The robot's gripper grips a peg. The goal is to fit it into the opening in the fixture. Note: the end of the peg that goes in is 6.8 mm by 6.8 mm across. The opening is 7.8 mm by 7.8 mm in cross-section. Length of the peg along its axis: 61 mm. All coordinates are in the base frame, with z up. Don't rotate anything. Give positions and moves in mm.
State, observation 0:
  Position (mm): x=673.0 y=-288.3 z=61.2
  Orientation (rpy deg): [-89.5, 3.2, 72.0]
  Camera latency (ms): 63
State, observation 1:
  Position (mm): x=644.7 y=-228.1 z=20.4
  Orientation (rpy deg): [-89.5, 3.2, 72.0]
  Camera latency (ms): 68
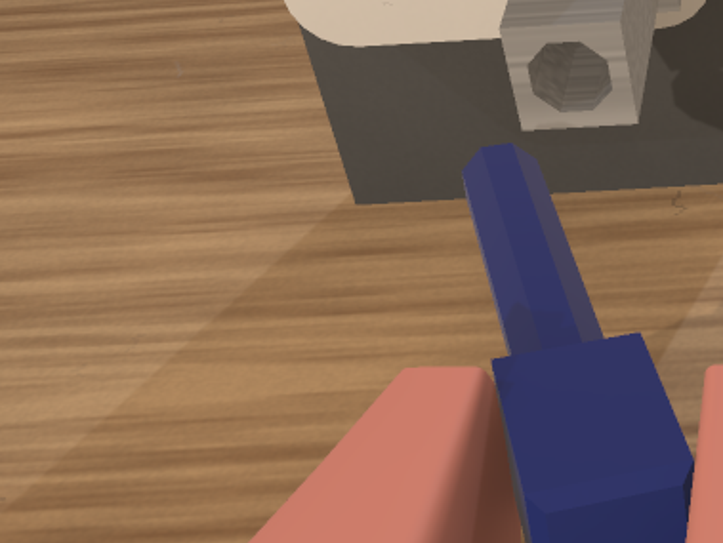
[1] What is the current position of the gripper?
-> x=644.7 y=-228.1 z=20.4
